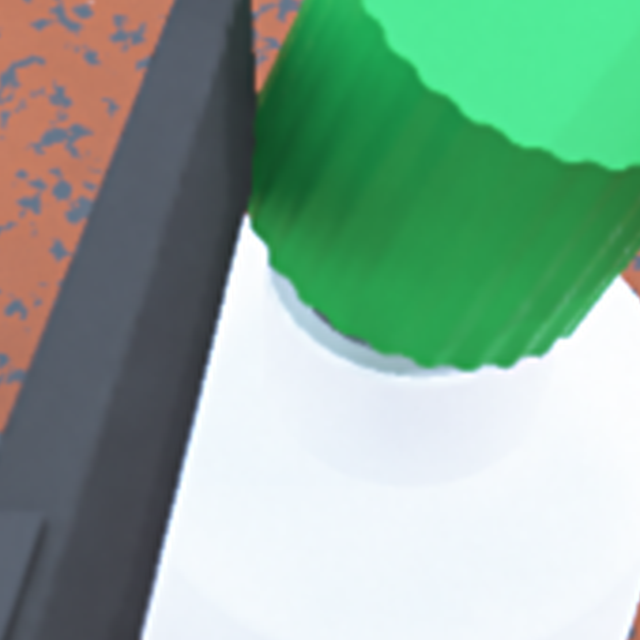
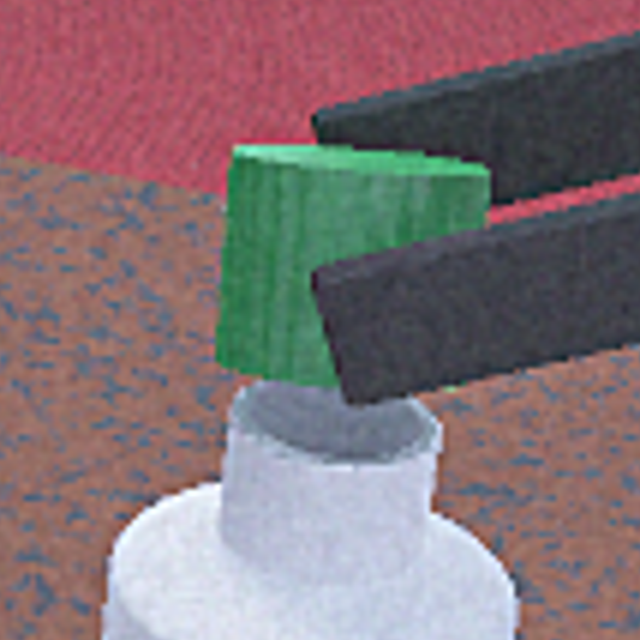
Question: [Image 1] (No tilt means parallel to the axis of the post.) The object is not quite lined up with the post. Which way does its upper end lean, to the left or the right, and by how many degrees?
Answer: To the right, 17.6°

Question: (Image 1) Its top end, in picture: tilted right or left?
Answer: right

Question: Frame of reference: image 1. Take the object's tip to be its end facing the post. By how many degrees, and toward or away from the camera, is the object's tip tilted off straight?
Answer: 2.4 degrees, toward the camera.

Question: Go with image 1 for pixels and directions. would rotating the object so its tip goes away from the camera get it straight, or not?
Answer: yes
